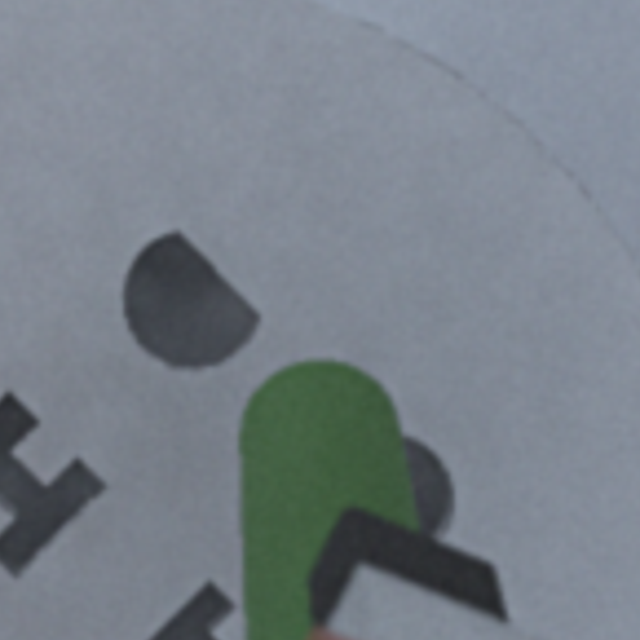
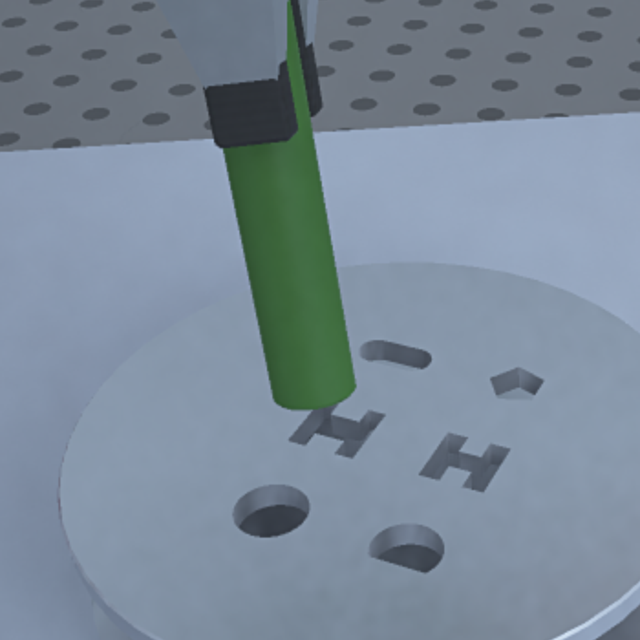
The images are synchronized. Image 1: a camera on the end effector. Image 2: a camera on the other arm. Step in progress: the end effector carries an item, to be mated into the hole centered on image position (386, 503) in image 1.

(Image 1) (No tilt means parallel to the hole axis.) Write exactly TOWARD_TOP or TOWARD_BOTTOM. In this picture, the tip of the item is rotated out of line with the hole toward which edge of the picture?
TOWARD_TOP

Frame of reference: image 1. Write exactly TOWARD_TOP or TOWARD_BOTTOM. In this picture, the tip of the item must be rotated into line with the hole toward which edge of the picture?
TOWARD_BOTTOM

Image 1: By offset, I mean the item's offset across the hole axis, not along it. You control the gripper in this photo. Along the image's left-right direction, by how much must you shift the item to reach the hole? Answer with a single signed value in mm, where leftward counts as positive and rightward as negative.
-7.1 mm

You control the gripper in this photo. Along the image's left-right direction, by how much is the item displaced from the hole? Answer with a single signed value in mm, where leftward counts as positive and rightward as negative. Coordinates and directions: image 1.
+7.1 mm

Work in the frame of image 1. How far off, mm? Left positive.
7.1 mm

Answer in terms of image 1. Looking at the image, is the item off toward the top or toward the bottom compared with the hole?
It's off toward the top of the image.

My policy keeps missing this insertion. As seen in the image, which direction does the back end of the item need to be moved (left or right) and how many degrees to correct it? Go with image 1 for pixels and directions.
Right, 2 degrees

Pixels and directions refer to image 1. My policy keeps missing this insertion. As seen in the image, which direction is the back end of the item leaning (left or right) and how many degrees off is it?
Left, 2 degrees
